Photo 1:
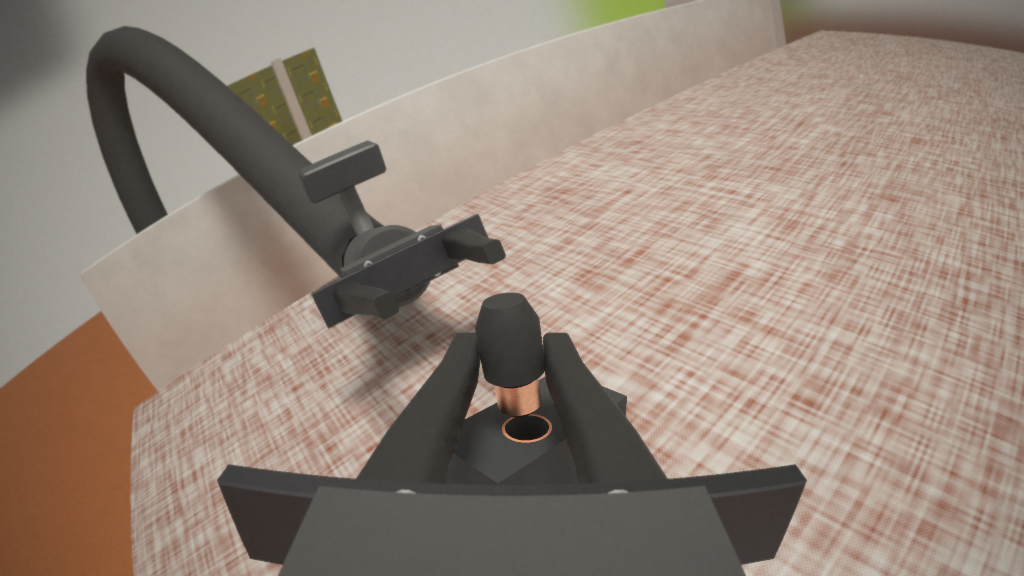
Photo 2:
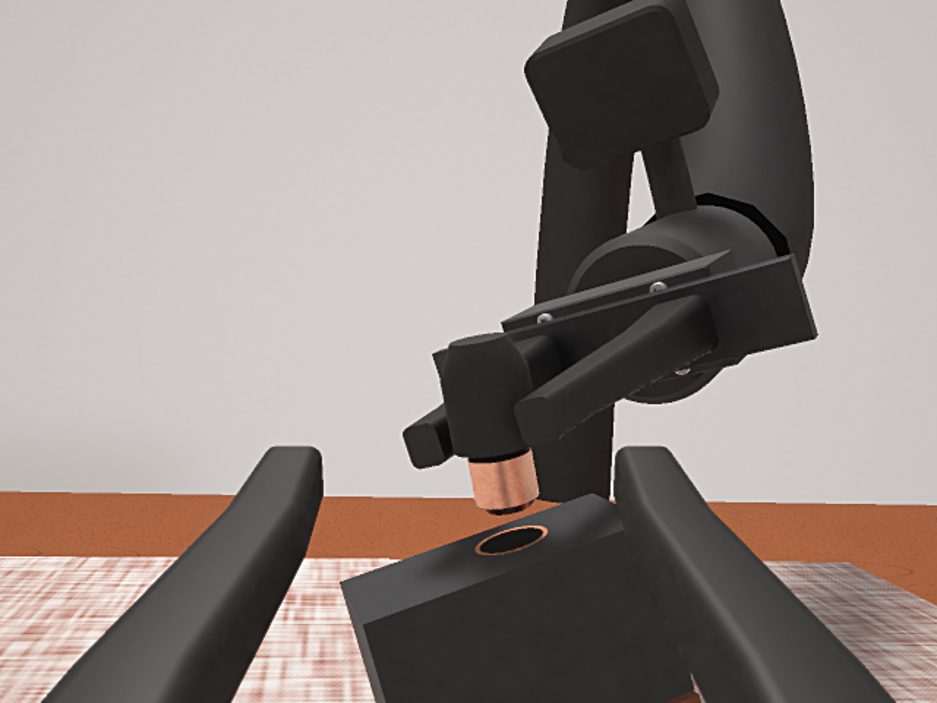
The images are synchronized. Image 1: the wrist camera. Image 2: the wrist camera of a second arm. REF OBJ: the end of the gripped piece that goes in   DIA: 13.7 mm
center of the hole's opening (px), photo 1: [526, 427]
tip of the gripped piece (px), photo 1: [520, 408]
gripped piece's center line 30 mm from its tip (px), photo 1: [507, 322]
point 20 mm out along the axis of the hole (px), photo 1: [524, 373]
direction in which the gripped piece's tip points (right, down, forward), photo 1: [0.14, 0.93, 0.34]
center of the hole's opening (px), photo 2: [511, 540]
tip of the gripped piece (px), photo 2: [509, 507]
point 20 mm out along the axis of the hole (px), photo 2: [486, 452]
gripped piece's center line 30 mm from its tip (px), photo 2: [483, 371]
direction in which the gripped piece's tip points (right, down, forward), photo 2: [0.18, 0.97, 0.14]
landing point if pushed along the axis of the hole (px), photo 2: [518, 539]
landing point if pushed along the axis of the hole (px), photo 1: [521, 427]

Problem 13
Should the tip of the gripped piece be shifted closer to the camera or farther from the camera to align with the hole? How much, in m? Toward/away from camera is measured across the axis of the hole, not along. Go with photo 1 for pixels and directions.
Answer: 0.000 m

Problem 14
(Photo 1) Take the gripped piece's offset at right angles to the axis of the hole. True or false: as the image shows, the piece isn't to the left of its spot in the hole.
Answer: False

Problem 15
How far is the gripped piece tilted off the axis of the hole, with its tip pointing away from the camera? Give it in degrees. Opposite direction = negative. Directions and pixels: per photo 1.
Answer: 1

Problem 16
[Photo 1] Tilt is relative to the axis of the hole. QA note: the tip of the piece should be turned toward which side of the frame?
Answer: Left
